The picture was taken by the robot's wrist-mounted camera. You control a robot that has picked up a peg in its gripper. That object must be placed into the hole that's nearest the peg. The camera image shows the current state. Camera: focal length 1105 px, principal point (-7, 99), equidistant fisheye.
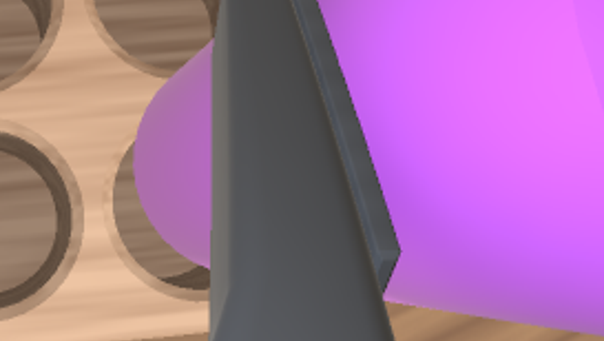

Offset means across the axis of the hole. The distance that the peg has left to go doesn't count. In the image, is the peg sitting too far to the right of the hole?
No

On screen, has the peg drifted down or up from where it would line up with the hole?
Up
